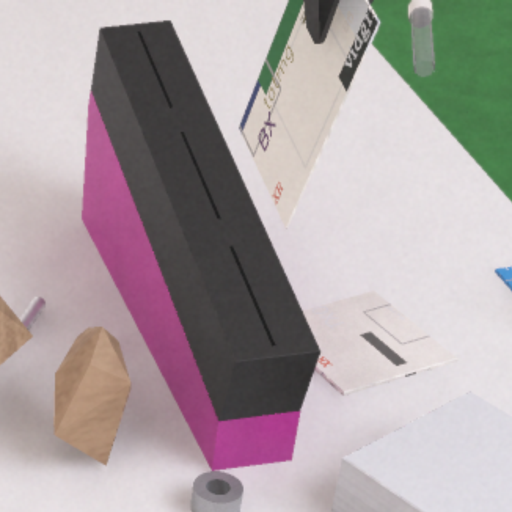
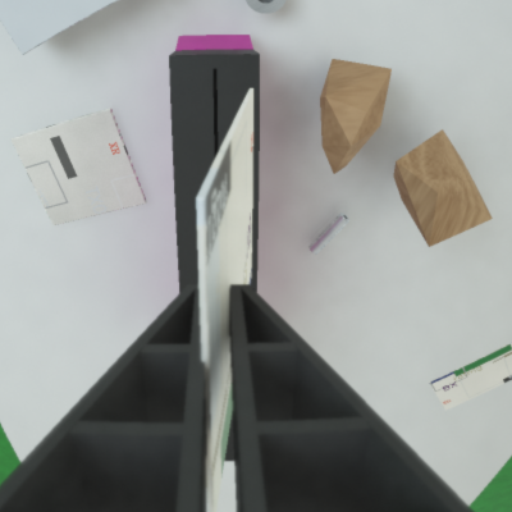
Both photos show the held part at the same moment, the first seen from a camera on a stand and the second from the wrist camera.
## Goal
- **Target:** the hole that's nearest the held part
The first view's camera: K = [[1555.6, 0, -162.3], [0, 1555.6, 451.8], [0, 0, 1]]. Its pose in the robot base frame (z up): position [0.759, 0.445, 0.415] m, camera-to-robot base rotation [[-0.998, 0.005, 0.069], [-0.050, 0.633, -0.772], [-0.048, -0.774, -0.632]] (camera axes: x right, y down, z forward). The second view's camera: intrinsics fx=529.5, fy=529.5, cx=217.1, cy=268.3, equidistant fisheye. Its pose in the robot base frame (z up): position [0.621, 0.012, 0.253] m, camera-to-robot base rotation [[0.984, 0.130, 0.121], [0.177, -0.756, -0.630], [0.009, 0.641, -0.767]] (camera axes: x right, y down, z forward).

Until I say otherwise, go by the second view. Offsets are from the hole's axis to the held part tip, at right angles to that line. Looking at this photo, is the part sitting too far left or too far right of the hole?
It's sitting too far right.
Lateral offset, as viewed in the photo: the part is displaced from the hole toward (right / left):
Right
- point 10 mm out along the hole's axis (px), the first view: (256, 276)
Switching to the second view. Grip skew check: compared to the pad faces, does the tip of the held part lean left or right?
right
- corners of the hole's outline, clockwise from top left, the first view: (229, 247), (233, 247), (275, 343), (271, 344)
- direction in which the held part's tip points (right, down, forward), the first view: [-0.11, 0.63, 0.77]
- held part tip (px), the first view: (262, 176)
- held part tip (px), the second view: (251, 187)
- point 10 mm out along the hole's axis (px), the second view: (216, 144)
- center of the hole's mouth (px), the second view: (216, 139)
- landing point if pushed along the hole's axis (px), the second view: (240, 136)
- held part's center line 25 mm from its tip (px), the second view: (244, 222)
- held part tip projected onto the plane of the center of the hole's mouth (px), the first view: (229, 298)
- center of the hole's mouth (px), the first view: (251, 294)
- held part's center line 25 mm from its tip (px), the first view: (285, 122)
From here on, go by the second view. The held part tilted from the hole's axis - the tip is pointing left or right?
right
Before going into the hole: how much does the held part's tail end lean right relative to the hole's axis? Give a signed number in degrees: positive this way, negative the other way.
-7.3
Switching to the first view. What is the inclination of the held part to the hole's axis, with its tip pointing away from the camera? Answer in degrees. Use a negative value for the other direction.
-3.7
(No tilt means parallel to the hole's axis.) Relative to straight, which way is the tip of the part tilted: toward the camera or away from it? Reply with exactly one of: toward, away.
toward
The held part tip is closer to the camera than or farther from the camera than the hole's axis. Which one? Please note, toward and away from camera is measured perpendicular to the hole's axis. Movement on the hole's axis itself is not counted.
closer
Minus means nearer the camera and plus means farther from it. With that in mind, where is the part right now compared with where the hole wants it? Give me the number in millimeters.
-5 mm
